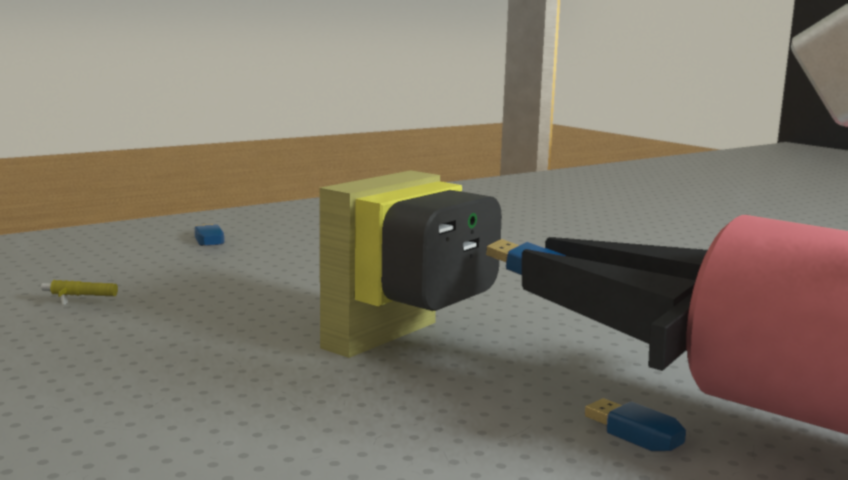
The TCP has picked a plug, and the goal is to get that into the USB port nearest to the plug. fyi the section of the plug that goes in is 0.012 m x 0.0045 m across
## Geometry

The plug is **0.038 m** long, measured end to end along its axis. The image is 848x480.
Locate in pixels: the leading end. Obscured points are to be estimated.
(493, 246)
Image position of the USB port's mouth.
(471, 244)
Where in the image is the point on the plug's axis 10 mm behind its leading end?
(512, 253)
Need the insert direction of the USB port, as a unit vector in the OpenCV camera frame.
[-0.79, -0.17, 0.59]
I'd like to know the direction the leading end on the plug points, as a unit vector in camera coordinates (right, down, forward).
[-0.78, -0.31, 0.54]
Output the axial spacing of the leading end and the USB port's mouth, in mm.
11
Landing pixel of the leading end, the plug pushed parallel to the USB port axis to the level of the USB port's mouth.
(473, 242)
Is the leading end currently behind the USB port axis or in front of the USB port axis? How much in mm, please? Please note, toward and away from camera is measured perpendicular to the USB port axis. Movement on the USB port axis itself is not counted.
1 mm behind
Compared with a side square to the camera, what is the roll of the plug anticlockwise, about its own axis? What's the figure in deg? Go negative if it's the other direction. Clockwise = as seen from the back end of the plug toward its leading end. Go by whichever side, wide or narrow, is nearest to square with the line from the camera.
27
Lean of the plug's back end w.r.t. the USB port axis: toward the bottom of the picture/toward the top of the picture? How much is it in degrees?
8° down
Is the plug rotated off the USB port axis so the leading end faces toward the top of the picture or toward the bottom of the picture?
Up
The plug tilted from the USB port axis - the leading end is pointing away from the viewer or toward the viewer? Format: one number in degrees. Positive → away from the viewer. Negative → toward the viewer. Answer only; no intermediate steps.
-3
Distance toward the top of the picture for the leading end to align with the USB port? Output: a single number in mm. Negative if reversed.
-1
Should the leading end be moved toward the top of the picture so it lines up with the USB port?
No
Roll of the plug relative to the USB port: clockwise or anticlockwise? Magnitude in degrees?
6° anticlockwise
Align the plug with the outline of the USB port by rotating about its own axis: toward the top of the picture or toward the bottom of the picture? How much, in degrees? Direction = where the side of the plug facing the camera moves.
6° up
